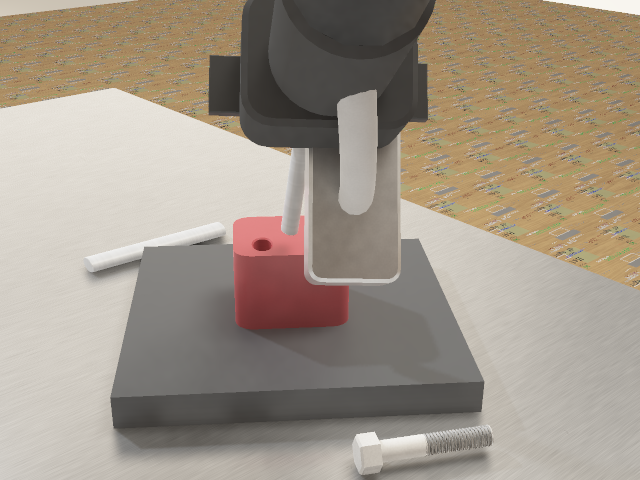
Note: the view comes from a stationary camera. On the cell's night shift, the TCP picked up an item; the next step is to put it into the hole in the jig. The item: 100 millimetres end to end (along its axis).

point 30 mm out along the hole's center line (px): (261, 191)
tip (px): (289, 230)
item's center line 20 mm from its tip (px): (294, 194)
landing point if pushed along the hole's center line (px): (289, 248)
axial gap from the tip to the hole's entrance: 10 mm
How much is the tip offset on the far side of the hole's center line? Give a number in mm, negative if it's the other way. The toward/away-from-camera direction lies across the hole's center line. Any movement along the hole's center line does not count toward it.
-5
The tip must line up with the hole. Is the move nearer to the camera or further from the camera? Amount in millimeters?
5 mm further
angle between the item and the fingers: 60°
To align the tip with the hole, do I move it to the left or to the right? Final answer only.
left
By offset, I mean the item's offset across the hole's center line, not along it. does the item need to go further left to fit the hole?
yes
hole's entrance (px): (262, 244)
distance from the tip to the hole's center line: 15 mm
